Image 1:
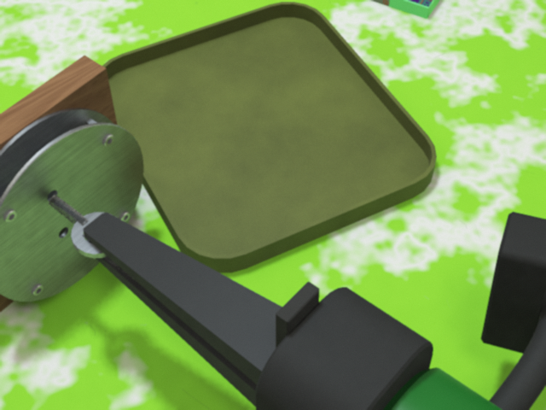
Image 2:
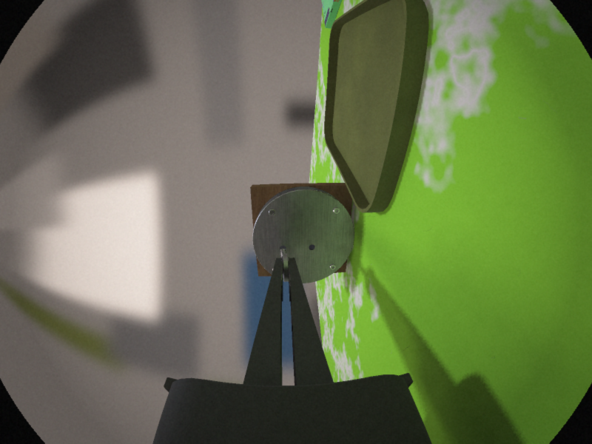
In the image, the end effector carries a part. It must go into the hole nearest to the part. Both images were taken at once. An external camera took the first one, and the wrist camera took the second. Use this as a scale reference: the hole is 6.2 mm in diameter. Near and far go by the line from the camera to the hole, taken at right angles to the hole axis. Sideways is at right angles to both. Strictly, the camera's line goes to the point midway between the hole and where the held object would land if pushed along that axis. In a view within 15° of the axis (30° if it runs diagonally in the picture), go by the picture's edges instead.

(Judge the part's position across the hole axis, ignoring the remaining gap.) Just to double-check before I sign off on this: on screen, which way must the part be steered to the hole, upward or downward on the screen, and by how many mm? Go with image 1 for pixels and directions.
Upward, 1.4 mm

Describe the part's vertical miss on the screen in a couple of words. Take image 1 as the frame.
Too far down

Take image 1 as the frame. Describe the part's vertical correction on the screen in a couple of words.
Move it up
